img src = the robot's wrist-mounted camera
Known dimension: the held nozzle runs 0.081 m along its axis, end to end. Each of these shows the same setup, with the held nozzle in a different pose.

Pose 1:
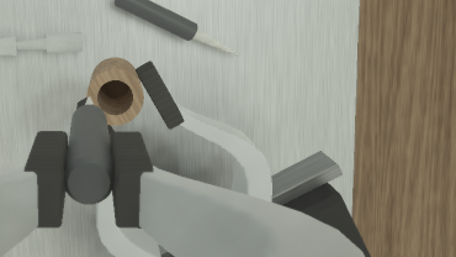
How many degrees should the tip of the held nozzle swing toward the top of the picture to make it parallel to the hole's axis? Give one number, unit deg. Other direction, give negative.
-1
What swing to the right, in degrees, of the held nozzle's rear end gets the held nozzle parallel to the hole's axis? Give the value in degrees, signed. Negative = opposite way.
-3
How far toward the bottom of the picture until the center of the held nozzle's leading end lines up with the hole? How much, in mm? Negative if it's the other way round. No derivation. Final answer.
0
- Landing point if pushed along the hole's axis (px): x=89, y=97

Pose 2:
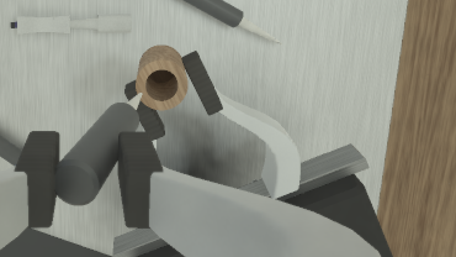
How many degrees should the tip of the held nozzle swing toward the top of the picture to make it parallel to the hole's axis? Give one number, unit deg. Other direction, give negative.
1
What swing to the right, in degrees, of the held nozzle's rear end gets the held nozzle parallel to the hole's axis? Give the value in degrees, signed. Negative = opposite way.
9
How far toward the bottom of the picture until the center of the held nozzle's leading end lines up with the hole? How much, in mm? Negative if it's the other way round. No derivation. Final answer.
3
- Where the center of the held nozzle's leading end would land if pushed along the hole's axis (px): x=142, y=78

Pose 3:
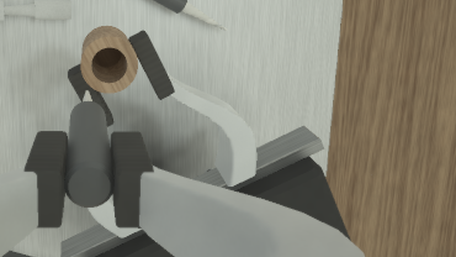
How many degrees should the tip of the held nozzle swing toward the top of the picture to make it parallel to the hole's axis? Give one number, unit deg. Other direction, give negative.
-1
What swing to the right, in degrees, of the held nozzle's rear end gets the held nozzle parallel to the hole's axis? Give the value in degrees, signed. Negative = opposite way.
-1
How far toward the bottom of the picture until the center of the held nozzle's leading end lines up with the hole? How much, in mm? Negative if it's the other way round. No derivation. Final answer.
-9
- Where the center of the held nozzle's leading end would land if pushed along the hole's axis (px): x=87, y=89

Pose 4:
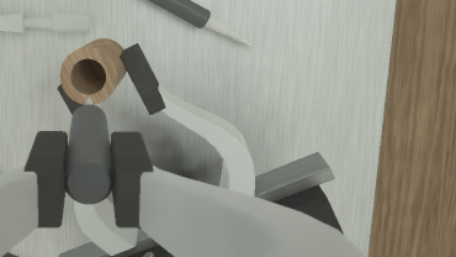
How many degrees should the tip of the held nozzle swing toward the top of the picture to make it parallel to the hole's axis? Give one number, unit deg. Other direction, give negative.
0
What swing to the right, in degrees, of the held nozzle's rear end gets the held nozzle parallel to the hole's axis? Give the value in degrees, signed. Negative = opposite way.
-11
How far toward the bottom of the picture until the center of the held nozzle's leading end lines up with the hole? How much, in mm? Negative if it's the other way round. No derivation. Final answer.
-8
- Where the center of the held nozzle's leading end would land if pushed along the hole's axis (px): x=89, y=97

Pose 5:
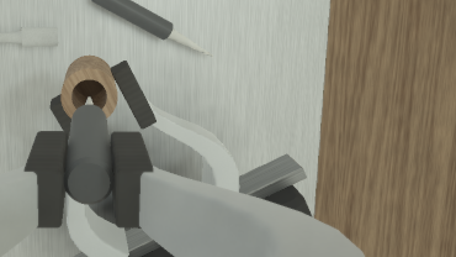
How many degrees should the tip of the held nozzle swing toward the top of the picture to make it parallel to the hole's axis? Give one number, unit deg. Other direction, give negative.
0
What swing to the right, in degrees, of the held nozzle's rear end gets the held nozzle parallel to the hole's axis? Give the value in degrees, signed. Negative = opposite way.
0
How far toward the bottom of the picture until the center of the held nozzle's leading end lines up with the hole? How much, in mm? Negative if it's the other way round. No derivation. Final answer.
0
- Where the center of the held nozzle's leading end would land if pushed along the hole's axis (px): x=89, y=97
